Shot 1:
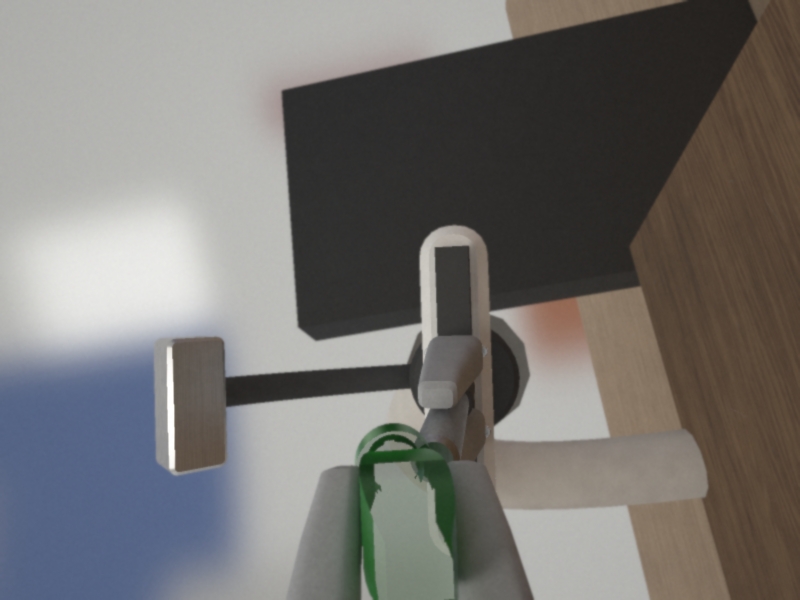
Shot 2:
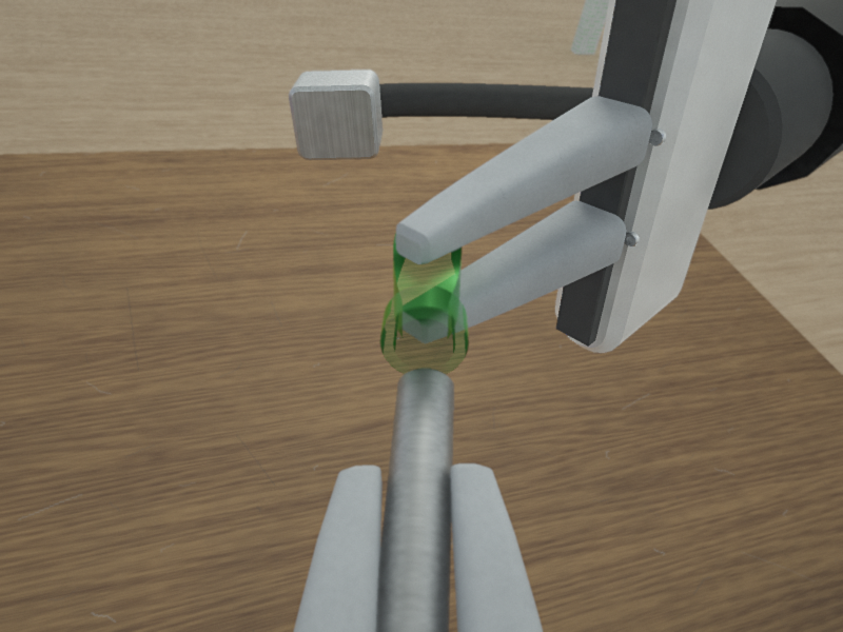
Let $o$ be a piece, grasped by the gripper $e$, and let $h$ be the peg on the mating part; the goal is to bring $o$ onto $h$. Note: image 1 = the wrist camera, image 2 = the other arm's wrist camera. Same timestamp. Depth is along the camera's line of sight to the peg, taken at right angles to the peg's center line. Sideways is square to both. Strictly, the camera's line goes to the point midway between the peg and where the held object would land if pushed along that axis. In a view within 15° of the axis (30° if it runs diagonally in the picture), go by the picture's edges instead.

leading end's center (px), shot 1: (393, 461)
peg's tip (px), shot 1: (434, 460)
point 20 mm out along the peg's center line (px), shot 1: (424, 493)
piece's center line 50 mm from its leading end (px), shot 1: (416, 561)
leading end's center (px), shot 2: (424, 344)
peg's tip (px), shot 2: (426, 381)
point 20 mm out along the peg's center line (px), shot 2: (430, 313)
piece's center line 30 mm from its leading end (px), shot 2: (427, 273)
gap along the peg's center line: 2.2 mm
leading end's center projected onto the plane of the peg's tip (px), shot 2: (423, 352)
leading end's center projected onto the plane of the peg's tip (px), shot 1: (394, 458)
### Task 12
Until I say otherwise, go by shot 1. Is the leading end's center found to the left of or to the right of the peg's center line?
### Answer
left
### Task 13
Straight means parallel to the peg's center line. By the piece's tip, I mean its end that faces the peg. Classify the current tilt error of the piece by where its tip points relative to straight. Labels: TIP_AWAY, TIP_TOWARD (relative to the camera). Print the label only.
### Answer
TIP_AWAY
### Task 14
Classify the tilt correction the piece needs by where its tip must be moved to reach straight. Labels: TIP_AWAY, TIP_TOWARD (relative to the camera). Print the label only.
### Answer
TIP_TOWARD
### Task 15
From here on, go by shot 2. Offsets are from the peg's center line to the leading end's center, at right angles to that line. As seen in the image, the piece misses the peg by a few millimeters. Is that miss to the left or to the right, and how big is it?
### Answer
To the left, 0.9 mm
